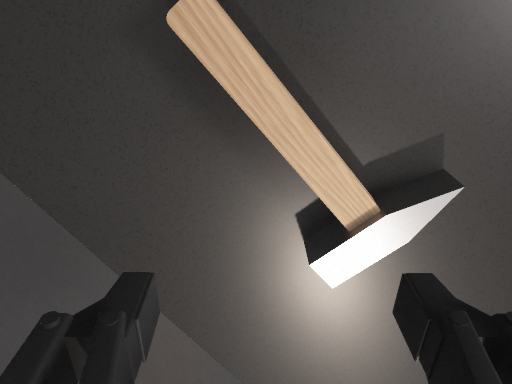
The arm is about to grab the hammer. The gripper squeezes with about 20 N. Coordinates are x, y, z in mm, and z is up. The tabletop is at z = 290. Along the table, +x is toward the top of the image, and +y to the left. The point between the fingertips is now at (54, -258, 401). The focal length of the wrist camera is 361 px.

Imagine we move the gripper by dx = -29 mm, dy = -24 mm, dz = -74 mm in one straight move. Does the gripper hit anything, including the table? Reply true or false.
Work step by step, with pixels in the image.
Path of the gripper's tip: (278, 293) to (311, 236)
Height above the table: 111 mm to 37 mm
Nothing is in the way.
Answer: false

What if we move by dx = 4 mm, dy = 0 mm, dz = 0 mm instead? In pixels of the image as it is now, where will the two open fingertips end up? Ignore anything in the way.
(156, 284) and (398, 284)

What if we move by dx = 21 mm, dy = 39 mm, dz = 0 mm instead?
(16, 240) and (280, 242)

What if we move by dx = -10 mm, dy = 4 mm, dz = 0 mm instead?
(150, 315) and (380, 315)

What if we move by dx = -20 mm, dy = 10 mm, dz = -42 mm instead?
(162, 261) and (333, 262)

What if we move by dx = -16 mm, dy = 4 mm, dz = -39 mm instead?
(172, 258) and (348, 258)

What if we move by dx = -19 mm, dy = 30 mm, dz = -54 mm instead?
(125, 243) and (288, 244)

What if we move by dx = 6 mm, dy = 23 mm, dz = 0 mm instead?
(80, 278) and (327, 278)
